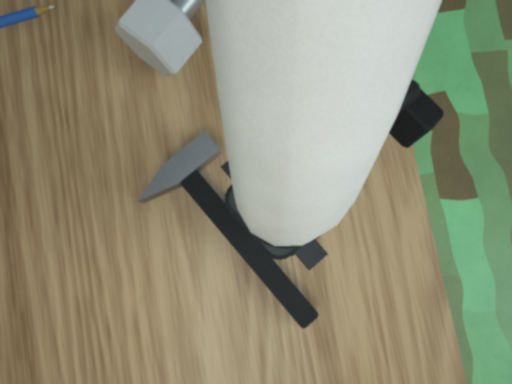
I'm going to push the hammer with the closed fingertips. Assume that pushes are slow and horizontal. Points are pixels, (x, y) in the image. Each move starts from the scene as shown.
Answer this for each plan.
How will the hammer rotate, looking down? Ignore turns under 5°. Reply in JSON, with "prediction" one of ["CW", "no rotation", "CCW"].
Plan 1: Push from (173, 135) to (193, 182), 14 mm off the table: {"prediction": "no rotation"}
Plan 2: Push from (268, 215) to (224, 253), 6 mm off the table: {"prediction": "CW"}
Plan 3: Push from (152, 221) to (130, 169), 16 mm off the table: {"prediction": "CW"}
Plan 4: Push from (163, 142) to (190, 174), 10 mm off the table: {"prediction": "no rotation"}
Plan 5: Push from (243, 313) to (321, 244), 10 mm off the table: {"prediction": "CCW"}
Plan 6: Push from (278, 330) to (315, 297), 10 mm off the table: {"prediction": "CCW"}
